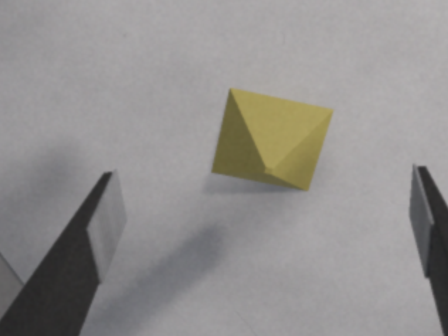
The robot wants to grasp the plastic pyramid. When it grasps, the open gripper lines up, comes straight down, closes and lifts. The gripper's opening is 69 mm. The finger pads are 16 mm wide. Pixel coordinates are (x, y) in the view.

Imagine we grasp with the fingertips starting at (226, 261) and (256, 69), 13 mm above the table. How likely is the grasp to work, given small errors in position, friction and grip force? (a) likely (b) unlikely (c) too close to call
b
